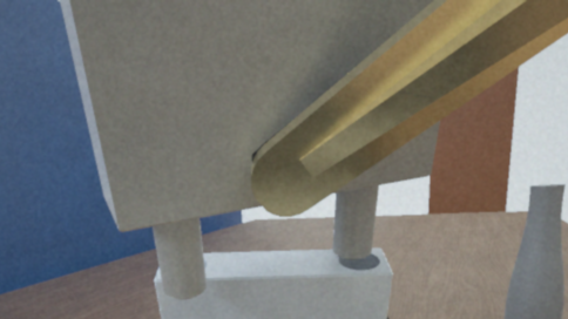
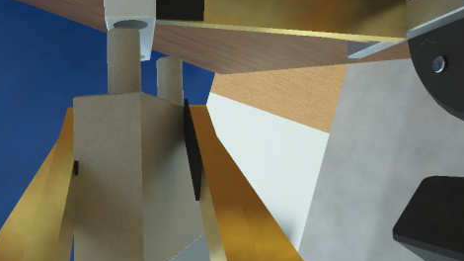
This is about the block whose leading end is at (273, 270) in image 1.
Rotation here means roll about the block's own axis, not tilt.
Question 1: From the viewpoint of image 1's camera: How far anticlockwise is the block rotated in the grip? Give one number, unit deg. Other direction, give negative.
22
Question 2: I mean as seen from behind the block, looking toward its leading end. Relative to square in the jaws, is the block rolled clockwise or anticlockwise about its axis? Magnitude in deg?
Anticlockwise, 22 degrees
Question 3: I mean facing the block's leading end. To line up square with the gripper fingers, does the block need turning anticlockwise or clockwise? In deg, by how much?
Anticlockwise, 22 degrees
